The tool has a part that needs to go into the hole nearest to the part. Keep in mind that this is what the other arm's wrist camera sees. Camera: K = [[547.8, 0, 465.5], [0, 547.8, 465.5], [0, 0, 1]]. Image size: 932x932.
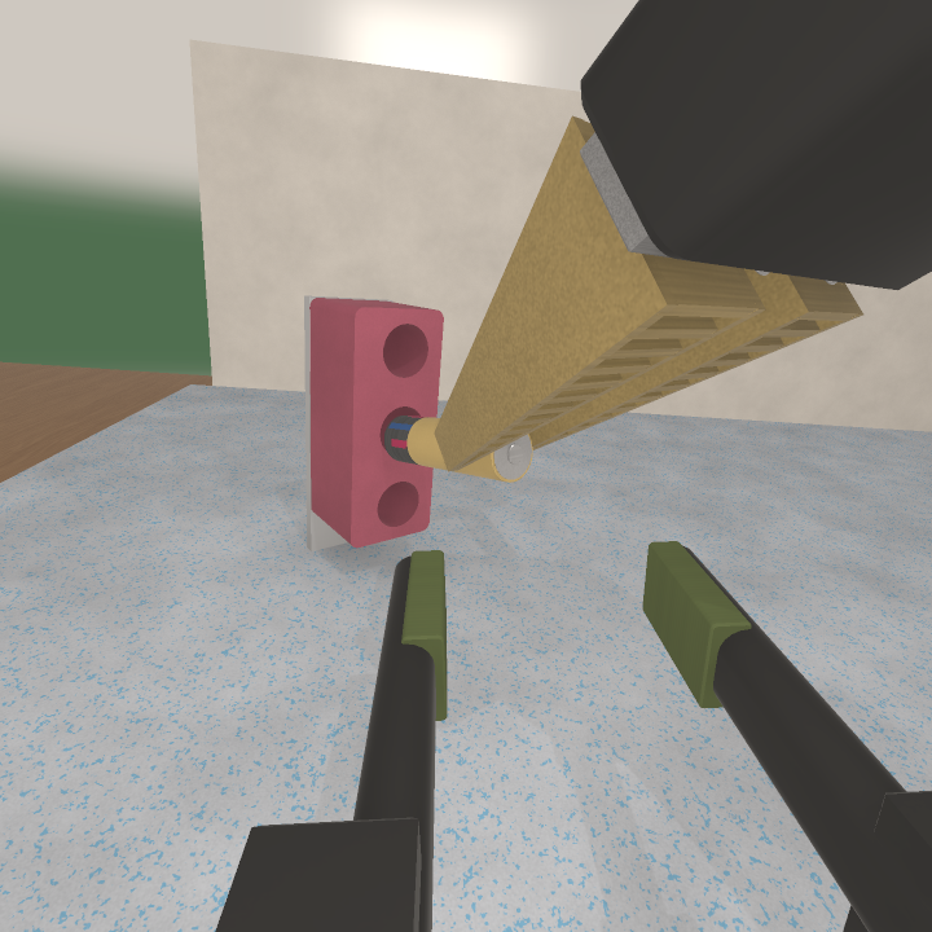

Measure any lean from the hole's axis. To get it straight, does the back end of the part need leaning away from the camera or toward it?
Away from the camera
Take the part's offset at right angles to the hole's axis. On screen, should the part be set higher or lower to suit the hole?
higher
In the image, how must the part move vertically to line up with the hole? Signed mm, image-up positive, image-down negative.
+2.6 mm
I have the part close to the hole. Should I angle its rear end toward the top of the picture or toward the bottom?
Bottom
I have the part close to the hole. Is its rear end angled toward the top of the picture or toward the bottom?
Top
